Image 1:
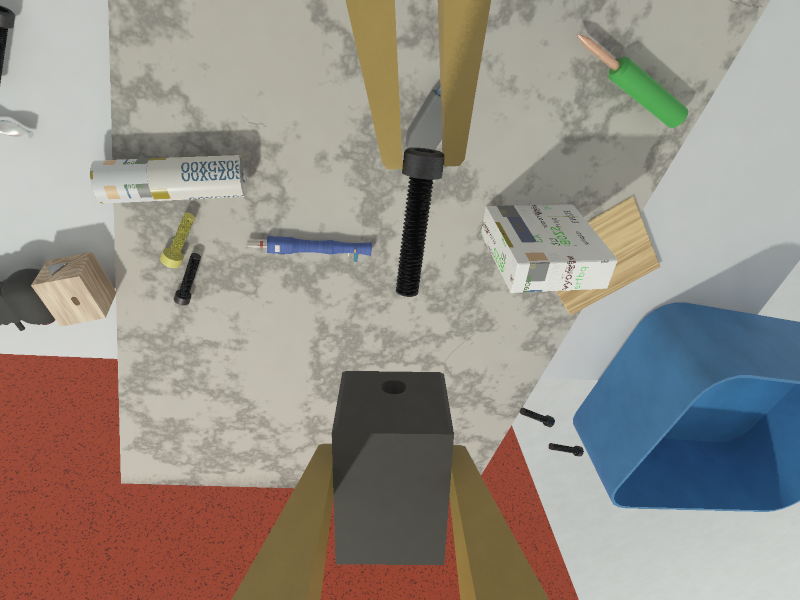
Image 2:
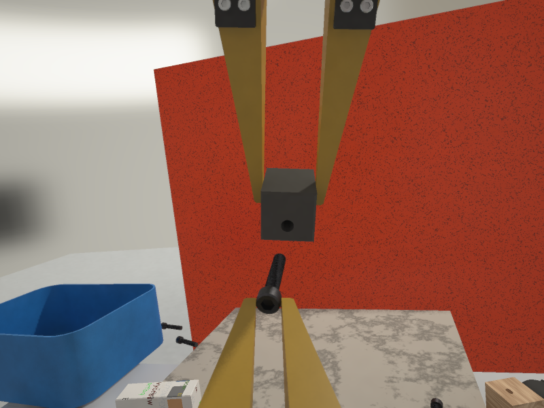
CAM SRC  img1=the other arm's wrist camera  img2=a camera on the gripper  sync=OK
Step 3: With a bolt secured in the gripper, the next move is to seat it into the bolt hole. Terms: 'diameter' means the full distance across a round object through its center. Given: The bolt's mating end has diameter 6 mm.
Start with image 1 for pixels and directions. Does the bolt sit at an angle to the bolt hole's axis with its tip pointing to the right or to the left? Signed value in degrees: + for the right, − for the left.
-5
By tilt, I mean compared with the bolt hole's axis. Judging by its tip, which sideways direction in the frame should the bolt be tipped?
Right
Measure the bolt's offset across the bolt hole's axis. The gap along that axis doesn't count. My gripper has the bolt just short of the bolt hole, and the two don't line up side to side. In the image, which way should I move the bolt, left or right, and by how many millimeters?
Left, 3 mm
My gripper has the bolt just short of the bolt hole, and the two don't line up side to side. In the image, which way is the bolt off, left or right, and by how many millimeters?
Right, 3 mm
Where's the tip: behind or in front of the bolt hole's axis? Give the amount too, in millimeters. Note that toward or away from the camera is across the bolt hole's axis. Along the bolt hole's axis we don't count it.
5 mm behind
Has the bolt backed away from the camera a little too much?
Yes
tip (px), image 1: (406, 292)
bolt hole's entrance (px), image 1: (393, 387)
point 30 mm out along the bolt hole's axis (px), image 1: (396, 279)
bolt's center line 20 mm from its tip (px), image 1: (416, 215)
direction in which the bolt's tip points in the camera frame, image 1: [-0.12, 0.91, 0.40]
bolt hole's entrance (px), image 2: (287, 226)
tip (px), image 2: (279, 258)
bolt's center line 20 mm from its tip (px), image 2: (273, 282)
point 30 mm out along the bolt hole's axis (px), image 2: (285, 255)
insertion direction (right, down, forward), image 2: [0.05, -0.38, 0.92]
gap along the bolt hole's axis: 25 mm
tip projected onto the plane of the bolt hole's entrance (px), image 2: (281, 234)
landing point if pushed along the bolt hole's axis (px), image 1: (404, 377)
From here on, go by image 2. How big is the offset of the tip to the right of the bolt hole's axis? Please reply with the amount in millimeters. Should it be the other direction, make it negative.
-3
